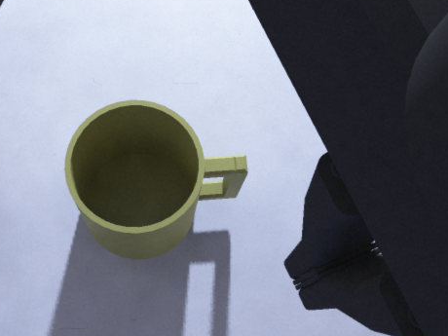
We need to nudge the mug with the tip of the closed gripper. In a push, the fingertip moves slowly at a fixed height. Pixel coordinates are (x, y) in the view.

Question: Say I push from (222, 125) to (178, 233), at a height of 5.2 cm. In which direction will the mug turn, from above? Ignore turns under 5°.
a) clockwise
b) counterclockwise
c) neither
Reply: a
